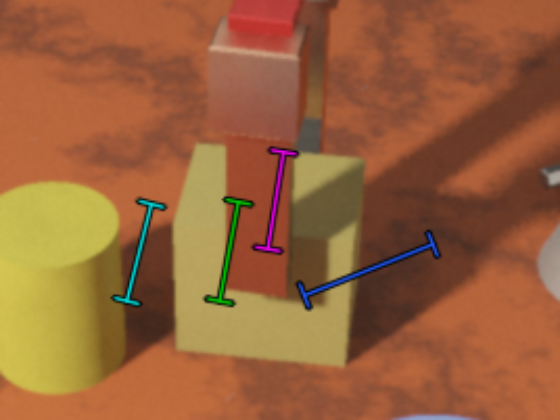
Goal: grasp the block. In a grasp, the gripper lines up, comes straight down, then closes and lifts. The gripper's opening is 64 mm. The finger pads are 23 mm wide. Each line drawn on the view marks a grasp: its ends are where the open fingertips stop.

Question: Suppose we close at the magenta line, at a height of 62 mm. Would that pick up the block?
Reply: Yes
